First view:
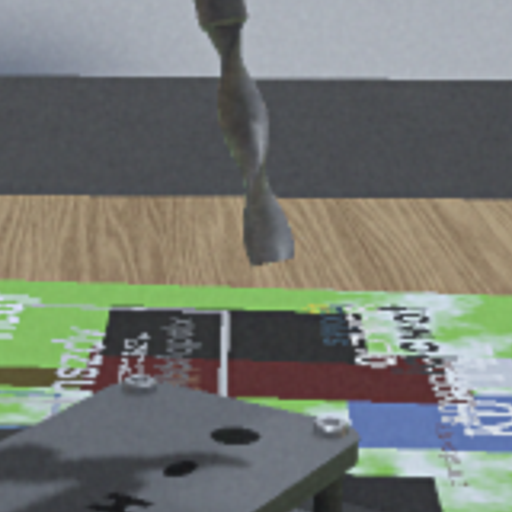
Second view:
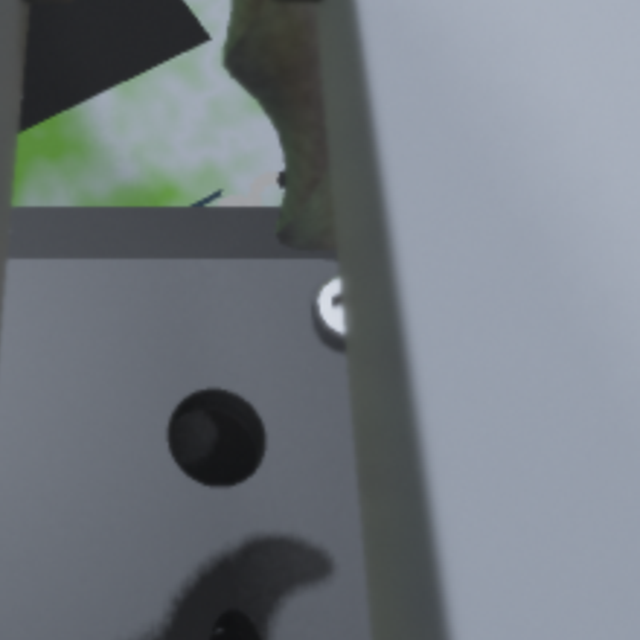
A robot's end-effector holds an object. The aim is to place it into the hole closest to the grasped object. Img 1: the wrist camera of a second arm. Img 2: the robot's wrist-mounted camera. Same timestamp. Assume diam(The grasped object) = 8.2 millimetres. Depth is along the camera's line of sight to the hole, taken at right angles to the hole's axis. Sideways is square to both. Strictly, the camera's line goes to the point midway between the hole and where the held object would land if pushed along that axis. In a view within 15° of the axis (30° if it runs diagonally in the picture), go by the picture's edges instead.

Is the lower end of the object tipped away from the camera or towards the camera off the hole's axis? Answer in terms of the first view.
towards
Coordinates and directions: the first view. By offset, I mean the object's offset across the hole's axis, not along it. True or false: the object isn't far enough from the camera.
False
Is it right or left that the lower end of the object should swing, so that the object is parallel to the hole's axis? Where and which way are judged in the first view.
left
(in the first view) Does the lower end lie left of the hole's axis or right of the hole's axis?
right
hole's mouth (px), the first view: [235, 436]
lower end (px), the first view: [272, 262]
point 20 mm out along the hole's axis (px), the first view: [238, 322]
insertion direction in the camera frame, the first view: [-0.01, 0.97, 0.25]
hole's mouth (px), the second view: [217, 437]
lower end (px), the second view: [329, 228]
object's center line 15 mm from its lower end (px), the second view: [296, 107]
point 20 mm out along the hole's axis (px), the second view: [257, 333]
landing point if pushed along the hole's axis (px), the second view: [260, 396]
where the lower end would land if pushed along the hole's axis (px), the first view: [266, 434]
